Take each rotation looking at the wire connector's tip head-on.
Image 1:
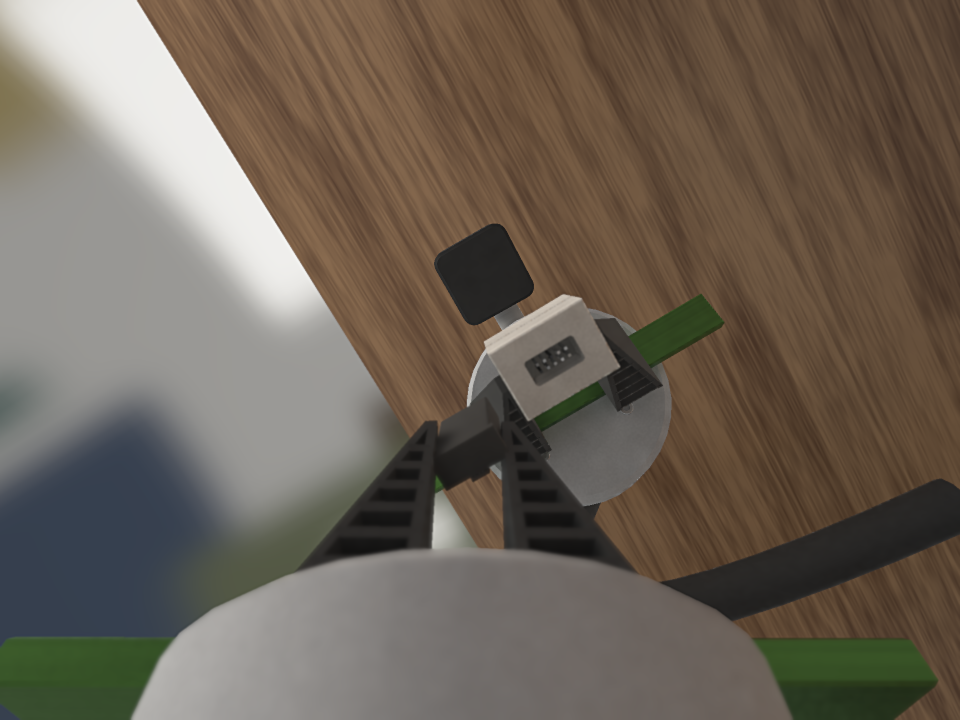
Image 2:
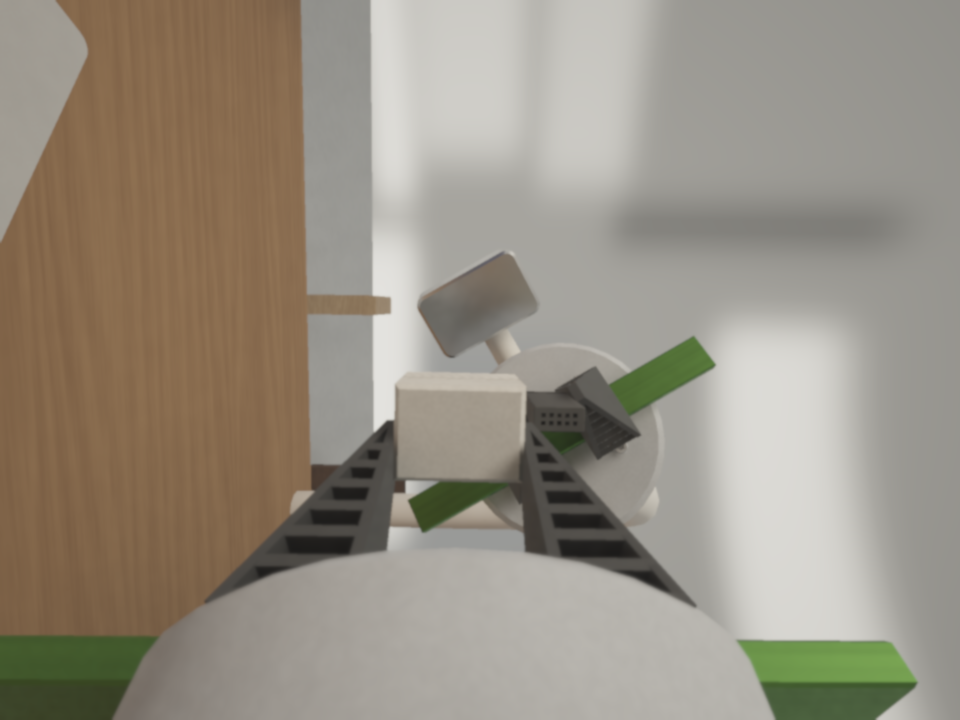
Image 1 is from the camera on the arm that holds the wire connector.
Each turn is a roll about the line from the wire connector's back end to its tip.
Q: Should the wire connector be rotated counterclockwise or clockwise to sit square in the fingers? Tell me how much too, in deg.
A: Counterclockwise, 31.3 degrees
